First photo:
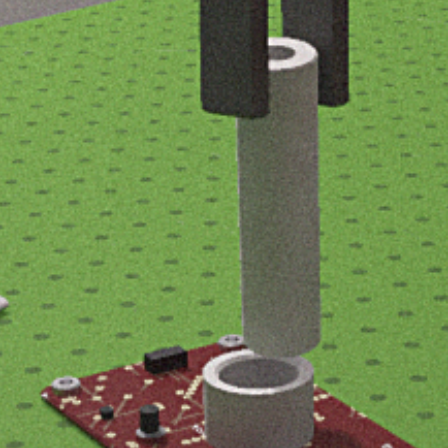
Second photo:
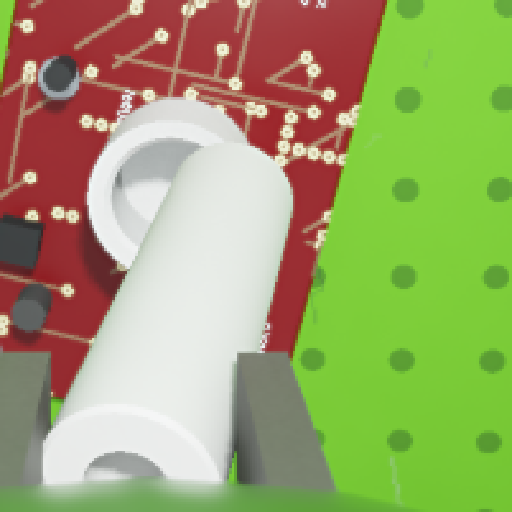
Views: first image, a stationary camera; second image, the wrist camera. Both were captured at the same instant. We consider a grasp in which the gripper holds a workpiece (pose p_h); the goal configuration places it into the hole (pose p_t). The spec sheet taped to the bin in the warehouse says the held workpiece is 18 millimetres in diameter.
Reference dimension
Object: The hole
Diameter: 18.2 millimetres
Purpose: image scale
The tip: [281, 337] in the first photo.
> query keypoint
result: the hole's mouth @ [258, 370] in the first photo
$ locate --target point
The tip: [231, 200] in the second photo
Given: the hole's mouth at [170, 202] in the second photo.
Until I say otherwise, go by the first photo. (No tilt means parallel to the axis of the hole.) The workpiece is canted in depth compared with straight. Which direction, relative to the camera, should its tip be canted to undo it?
Toward the camera
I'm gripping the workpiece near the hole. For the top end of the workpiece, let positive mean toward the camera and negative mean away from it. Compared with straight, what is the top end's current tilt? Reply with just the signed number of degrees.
8
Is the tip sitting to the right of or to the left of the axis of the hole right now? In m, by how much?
Right, 0.005 m
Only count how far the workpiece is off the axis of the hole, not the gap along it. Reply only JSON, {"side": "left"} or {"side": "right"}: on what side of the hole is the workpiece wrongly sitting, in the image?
{"side": "right"}
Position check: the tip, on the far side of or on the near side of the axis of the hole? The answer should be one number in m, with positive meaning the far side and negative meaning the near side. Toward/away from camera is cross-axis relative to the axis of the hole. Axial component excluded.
0.008
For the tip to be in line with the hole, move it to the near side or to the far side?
Near side
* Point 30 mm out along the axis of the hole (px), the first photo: [256, 246]
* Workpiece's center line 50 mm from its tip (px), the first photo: [277, 140]
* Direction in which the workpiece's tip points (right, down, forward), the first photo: [-0.01, 0.90, 0.44]
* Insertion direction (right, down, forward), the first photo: [-0.01, 0.95, 0.31]
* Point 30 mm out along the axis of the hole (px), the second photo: [151, 272]
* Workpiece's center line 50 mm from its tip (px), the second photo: [167, 377]
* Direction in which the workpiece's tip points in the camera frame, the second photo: [0.20, -0.36, 0.91]
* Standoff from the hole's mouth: 0.005 m
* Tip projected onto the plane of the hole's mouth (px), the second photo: [232, 191]
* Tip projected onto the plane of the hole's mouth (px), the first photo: [281, 356]
